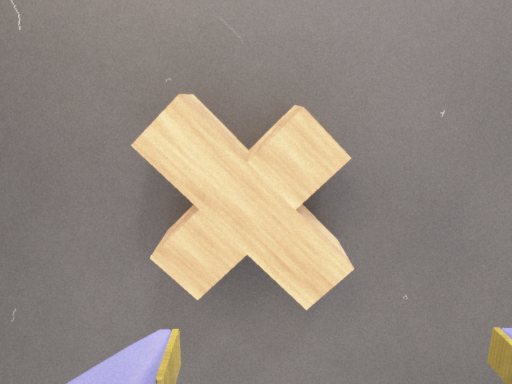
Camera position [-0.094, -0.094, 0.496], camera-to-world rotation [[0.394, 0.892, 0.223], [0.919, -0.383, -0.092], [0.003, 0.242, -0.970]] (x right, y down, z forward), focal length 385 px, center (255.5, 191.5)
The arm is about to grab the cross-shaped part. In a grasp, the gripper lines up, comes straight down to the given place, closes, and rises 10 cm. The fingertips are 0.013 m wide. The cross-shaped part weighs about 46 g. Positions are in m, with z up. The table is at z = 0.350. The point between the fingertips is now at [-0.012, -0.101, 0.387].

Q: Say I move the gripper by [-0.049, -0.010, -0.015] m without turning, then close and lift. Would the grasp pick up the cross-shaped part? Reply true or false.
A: true

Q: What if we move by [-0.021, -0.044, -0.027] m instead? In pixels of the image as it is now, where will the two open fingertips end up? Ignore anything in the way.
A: [70, 298] and [325, 297]

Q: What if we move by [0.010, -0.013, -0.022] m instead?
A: [173, 341] and [430, 339]
